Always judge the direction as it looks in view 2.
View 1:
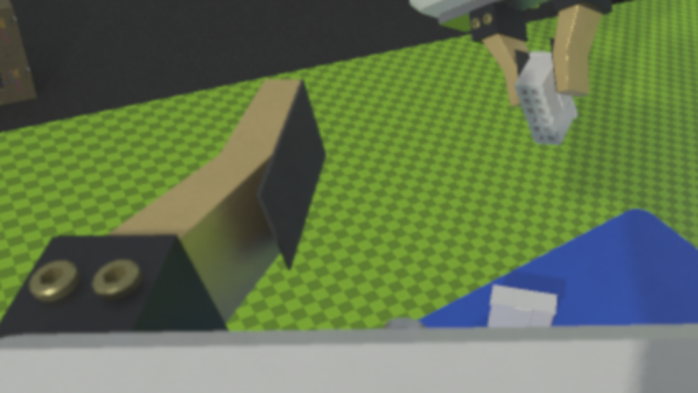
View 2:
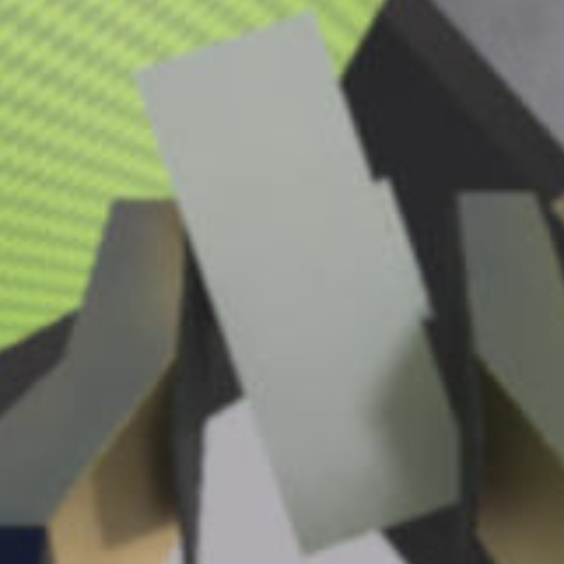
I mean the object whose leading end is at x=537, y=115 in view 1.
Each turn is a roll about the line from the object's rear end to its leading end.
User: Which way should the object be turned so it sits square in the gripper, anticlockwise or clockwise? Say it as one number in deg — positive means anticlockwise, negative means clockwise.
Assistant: -18.3

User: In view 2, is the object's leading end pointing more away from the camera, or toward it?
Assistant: Away

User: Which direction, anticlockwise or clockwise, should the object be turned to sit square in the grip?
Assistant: Clockwise
